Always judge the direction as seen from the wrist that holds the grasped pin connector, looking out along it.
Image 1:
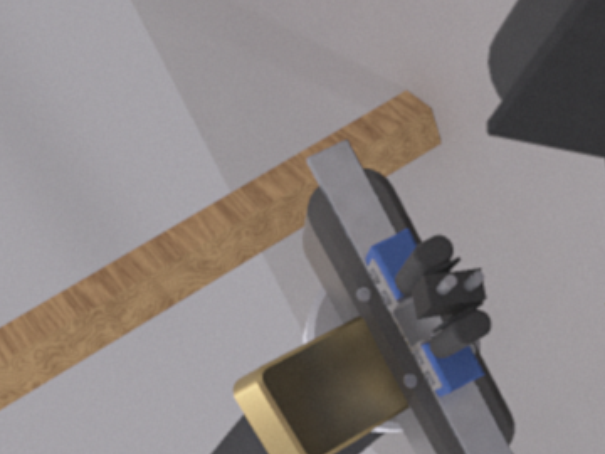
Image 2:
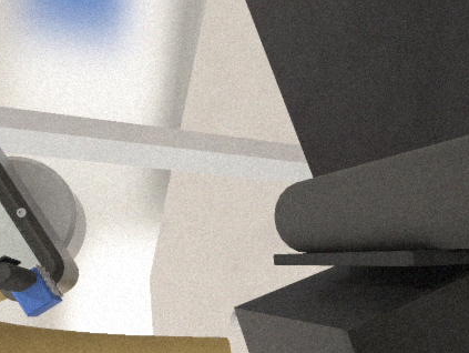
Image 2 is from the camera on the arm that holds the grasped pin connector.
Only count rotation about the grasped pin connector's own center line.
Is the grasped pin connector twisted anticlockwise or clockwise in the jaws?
anticlockwise
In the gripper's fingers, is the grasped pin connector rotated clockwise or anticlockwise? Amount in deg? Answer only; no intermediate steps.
anticlockwise, 17.7°
